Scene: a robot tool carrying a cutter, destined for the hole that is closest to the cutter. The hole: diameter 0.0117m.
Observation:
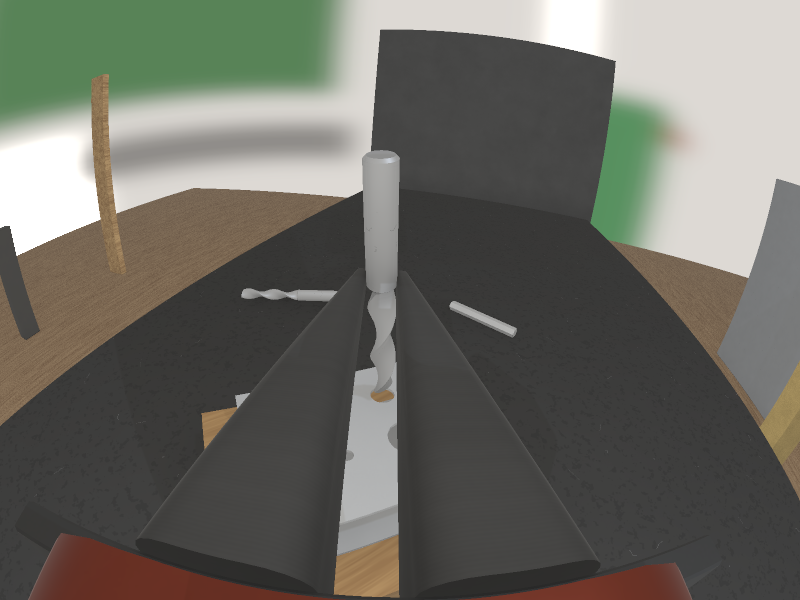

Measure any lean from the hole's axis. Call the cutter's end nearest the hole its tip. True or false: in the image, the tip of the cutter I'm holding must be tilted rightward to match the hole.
False
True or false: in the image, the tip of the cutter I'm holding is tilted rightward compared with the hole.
True
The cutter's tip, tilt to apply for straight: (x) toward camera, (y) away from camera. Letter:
x
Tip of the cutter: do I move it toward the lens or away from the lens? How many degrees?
Toward the lens, 13°
